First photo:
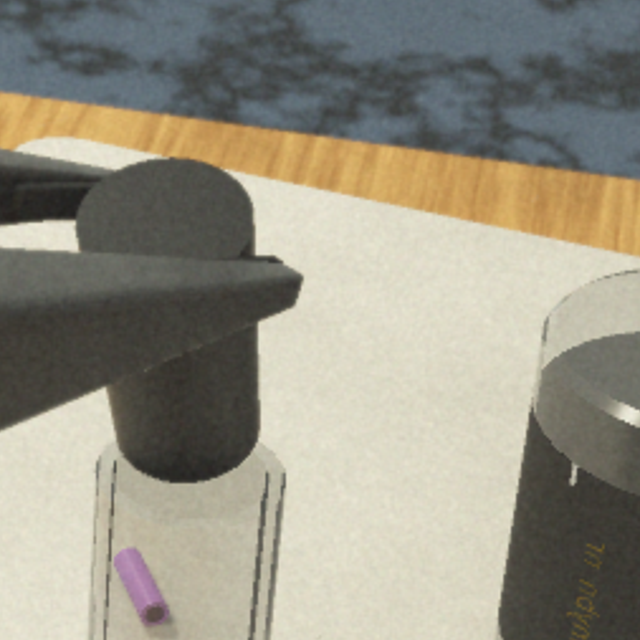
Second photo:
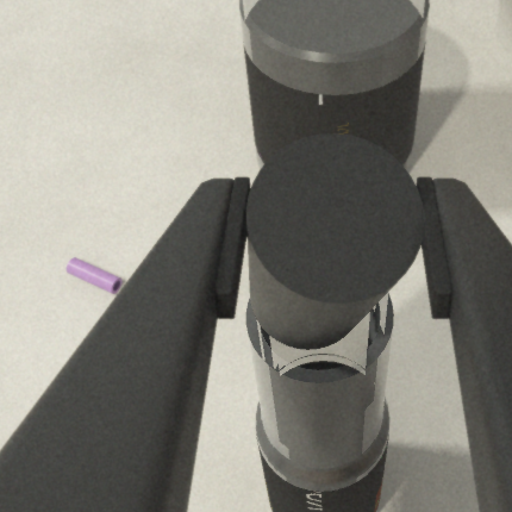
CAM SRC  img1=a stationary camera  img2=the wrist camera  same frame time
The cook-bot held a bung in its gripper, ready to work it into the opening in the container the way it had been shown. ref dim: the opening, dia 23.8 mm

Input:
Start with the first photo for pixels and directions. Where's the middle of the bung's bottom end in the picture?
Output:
(187, 426)

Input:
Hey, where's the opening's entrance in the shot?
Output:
(191, 473)

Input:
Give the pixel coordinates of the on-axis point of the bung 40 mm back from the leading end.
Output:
(167, 242)

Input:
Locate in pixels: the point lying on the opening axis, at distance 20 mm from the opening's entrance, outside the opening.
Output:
(199, 361)

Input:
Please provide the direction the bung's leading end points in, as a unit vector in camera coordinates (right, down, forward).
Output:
[0.06, 0.64, 0.77]

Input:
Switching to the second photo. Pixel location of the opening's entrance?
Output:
(319, 313)

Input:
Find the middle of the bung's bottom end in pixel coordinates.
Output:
(307, 291)

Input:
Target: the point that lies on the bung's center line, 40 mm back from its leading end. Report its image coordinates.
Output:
(332, 224)

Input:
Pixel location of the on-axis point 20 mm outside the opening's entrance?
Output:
(318, 257)

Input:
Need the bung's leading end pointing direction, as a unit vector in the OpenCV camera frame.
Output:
[-0.12, 0.38, 0.92]

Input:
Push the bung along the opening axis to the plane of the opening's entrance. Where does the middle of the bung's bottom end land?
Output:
(308, 309)

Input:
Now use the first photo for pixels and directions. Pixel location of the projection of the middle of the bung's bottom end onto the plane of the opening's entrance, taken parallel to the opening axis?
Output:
(184, 465)

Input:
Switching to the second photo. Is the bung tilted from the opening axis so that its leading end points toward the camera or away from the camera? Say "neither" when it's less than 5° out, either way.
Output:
away

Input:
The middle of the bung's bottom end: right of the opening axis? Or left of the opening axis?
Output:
left

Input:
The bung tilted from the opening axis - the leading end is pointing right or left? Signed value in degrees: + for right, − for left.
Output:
-6

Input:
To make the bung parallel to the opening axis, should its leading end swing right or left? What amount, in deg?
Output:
right, 6°

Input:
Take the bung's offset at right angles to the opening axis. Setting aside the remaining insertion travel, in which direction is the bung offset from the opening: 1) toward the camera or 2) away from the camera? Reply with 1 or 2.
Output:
2

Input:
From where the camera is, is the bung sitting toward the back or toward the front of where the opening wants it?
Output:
back
